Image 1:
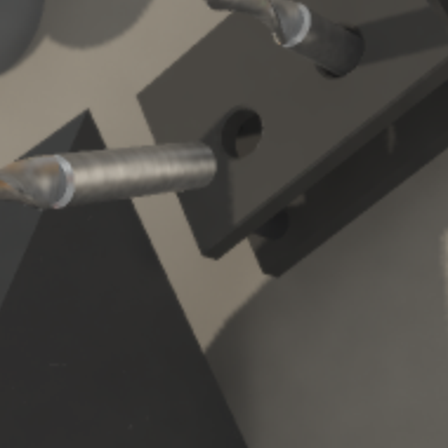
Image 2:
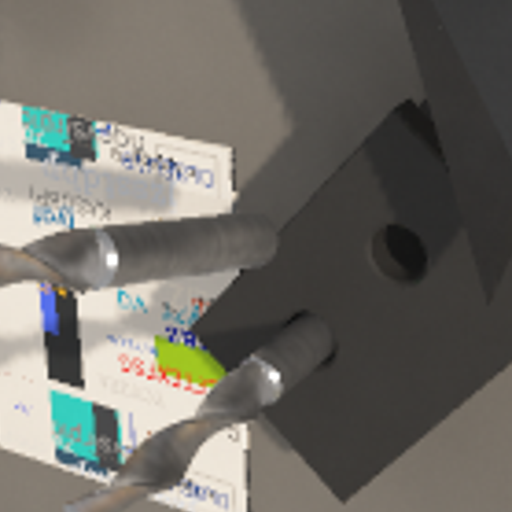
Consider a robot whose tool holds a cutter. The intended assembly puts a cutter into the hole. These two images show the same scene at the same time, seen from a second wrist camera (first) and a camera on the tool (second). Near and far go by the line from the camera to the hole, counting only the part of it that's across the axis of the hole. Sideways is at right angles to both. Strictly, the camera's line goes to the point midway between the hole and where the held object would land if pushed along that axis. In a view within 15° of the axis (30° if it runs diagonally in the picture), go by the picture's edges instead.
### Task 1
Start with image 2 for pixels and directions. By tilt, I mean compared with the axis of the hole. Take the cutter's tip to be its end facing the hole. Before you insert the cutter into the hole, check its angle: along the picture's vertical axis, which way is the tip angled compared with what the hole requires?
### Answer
Down

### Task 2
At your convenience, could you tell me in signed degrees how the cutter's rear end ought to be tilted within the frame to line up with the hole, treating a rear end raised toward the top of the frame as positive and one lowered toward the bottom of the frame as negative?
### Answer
-16°

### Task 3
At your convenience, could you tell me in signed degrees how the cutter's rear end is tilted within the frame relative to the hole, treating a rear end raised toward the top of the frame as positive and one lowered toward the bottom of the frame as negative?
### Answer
+16°

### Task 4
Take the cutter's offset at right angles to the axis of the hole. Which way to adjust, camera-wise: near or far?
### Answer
Near.

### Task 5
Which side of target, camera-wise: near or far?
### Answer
Far.

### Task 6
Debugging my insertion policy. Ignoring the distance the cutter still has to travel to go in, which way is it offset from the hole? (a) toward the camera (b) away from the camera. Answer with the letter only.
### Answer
b

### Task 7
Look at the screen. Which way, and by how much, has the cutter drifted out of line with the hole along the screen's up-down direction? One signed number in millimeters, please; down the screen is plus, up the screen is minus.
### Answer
-11.1 mm
